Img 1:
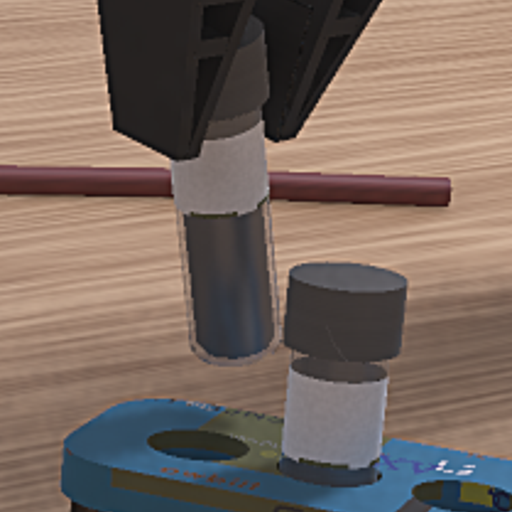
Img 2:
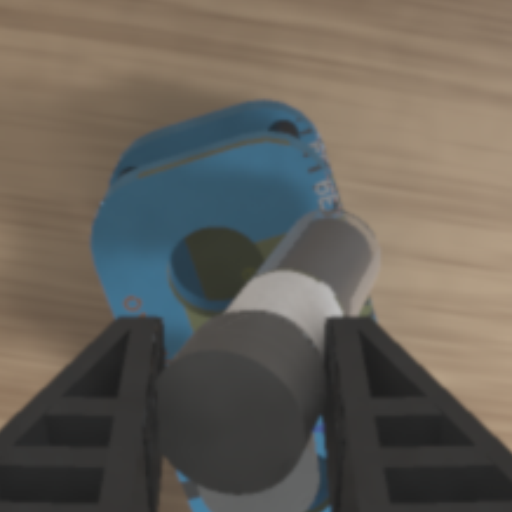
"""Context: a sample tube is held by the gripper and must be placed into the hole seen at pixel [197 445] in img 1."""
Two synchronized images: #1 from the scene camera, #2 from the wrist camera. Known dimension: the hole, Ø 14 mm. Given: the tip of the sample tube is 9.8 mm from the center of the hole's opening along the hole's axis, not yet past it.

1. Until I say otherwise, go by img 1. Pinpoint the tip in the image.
(236, 346)
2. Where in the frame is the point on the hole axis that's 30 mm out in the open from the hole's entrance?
(216, 232)
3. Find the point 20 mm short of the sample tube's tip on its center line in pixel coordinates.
(223, 220)
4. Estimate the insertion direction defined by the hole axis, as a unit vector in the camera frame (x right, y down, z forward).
[-0.03, 0.96, 0.27]
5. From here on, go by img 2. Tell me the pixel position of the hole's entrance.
(216, 272)
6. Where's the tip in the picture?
(334, 252)
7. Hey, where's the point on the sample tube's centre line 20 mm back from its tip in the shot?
(297, 310)
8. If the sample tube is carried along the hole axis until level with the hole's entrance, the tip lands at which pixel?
(329, 228)
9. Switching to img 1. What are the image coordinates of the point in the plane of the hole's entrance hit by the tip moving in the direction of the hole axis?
(230, 413)
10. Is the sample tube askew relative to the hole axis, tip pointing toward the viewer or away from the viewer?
Away
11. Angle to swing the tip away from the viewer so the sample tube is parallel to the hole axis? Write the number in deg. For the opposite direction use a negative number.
-14
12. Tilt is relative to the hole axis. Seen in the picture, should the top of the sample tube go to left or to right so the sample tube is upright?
right
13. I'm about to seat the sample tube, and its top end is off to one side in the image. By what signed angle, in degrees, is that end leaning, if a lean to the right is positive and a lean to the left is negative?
-9°
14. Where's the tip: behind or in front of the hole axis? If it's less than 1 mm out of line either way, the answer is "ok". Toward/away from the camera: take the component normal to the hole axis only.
Behind
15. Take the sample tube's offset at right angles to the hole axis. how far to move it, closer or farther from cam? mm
closer, 17 mm
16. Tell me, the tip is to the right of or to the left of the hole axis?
Right
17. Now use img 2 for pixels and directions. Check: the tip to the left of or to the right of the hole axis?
Right
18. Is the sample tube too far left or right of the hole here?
right
